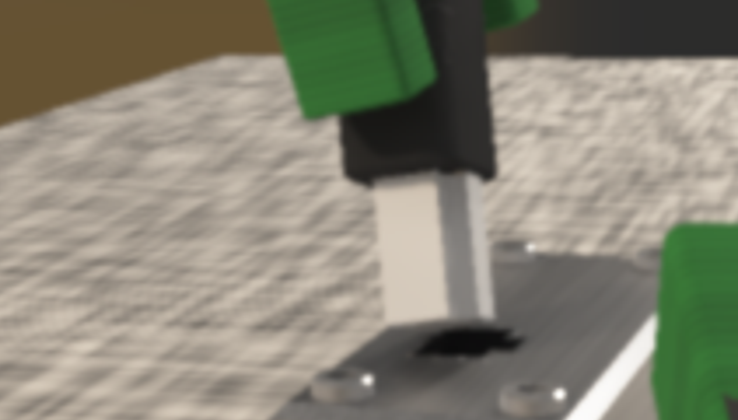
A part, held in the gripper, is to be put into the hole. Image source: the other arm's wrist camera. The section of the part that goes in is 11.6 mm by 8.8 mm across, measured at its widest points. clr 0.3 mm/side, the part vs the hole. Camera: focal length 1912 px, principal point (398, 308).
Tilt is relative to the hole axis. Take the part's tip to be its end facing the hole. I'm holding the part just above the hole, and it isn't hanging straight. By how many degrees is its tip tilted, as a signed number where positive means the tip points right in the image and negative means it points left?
4°
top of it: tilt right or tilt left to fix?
right
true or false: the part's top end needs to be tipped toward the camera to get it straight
true
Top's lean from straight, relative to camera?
19° away from the camera.
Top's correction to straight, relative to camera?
19° toward the camera.
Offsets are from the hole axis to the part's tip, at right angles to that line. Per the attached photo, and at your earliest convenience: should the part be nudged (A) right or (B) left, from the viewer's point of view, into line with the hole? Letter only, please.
A
